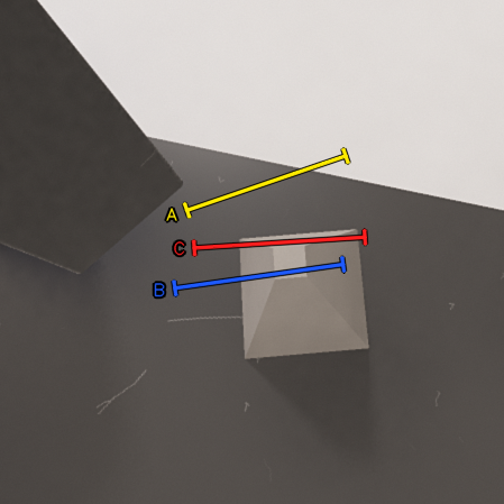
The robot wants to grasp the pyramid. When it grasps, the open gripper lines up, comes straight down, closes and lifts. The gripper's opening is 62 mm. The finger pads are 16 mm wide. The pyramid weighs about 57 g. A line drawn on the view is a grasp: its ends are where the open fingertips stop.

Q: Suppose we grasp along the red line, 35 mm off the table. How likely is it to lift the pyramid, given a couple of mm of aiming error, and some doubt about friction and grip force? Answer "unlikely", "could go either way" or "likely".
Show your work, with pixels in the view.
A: Open fingertips: (194, 248) and (364, 237)
Way in: clear.
The fingers overlap it by 23 mm from their tips.
Width at the pads: 26 mm
Once gripped, the pads press on it about 20° from head-on.
Weight: about 57 g
Center of mass: (299, 285), 9 mm horizontally from the middle of where it's gripped
The pads can hold that.
Answer: likely
